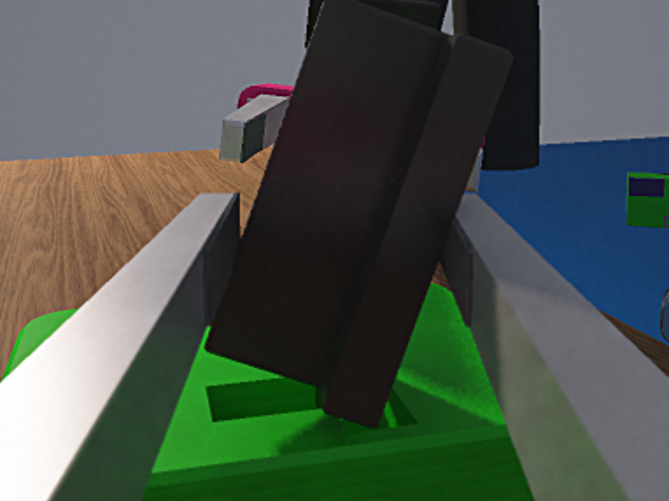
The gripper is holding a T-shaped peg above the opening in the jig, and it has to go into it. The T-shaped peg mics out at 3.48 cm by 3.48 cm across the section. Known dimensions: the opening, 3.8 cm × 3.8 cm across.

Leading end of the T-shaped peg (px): (287, 367)
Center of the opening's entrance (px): (300, 392)
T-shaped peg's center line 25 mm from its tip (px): (328, 252)
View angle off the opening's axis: 64.8°
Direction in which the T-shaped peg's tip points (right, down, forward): [-0.33, 0.94, 0.07]
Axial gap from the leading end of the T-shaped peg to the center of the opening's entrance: 6.8 mm
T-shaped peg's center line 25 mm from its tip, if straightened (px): (285, 247)
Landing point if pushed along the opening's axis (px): (287, 399)
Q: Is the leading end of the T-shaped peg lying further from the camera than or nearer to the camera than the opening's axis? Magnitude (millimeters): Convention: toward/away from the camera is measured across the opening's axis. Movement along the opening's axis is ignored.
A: 2.8 mm nearer
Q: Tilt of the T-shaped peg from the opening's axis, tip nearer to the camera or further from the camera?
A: Nearer
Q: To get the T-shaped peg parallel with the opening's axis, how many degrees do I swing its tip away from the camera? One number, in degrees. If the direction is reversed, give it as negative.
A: +1.7
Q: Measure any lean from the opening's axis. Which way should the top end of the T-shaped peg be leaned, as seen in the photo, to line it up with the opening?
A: Left
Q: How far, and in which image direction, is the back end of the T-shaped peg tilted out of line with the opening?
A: 20.0° to the right
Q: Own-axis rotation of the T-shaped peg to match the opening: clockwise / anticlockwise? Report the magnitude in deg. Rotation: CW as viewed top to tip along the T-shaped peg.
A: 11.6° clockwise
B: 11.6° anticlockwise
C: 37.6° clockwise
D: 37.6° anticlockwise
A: B
